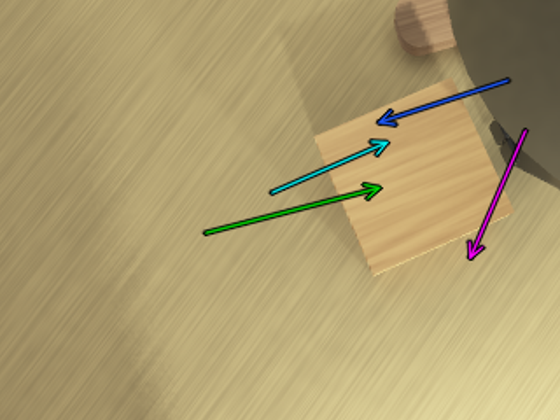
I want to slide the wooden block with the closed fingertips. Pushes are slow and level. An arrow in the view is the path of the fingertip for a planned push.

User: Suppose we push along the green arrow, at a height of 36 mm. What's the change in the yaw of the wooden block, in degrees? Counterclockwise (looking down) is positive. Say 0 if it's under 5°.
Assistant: 0

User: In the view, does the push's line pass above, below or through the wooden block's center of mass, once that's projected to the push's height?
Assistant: Through it

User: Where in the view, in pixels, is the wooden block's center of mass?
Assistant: (410, 182)

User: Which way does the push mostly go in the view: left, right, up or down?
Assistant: right

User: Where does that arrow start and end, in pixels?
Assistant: From (205, 233) to (379, 187)
